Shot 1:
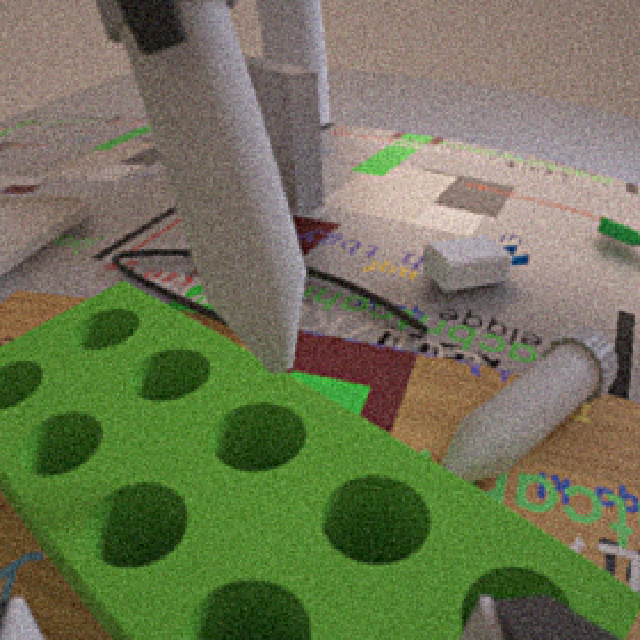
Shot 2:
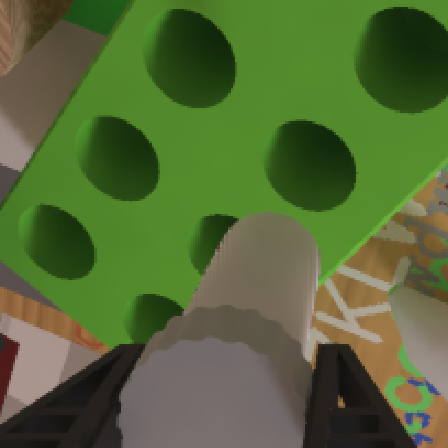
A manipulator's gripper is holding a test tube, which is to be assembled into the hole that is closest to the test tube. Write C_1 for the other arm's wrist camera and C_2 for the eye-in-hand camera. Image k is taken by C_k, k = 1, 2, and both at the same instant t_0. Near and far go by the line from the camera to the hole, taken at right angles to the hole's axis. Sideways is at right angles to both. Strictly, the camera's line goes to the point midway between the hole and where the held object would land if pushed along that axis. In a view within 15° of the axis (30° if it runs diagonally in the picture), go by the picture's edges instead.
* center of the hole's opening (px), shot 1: x=258, y=435
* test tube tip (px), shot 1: x=280, y=368
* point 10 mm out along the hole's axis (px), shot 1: x=254, y=408
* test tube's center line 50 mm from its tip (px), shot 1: x=221, y=169
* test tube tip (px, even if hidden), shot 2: x=278, y=234
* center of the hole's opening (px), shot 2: x=308, y=167
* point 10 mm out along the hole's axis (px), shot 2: x=295, y=183
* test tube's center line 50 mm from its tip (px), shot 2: x=254, y=306
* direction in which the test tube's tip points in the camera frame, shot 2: [0.00, -0.35, 0.94]
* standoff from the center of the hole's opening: 23.6 mm
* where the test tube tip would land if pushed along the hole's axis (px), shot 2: x=310, y=192
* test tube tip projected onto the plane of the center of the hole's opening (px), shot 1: x=285, y=435
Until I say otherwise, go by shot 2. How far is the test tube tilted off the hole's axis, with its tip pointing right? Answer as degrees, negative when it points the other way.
-5
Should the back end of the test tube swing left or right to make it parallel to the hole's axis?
left
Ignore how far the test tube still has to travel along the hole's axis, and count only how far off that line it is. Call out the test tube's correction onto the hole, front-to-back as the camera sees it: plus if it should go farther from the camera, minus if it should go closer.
-6.2 mm
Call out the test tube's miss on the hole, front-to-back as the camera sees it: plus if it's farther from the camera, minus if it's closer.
+6.2 mm
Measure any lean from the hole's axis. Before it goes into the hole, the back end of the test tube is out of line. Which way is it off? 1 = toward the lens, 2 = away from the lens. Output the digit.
1
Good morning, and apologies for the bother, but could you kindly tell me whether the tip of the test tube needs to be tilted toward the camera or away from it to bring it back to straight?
Toward
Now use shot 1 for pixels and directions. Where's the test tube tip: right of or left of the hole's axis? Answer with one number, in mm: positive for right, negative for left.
+7.5
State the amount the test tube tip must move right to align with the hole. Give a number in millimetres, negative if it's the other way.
-7.5
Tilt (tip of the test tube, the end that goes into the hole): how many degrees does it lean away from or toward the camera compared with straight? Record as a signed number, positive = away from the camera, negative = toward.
-18°
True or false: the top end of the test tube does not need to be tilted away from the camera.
True
